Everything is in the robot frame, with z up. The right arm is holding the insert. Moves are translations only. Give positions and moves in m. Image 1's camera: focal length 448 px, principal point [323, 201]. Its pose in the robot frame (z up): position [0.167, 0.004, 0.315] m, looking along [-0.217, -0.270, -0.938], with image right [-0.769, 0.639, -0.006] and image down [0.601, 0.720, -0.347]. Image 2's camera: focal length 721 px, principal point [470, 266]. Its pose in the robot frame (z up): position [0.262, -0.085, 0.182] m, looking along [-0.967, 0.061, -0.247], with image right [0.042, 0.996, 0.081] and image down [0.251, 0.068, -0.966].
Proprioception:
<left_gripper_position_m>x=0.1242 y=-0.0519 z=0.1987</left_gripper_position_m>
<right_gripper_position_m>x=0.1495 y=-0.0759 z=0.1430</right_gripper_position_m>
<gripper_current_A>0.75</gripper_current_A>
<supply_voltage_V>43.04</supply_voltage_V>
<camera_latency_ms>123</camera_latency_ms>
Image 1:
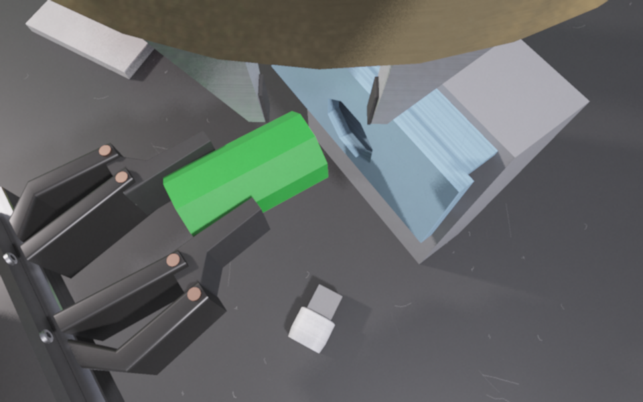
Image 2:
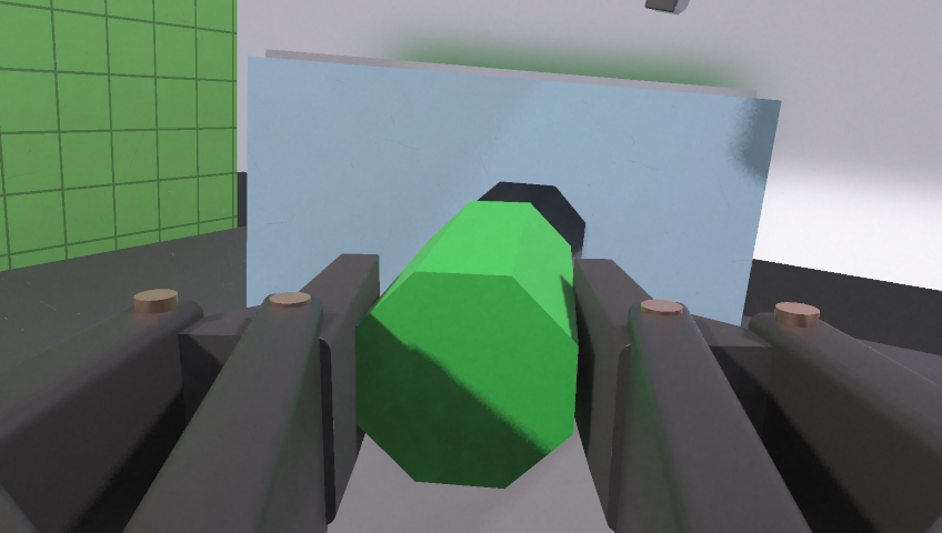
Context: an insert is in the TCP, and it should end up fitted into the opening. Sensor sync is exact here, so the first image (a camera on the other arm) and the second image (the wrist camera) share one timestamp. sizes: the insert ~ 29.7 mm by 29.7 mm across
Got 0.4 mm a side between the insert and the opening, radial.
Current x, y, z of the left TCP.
x=0.1242 y=-0.0519 z=0.1987
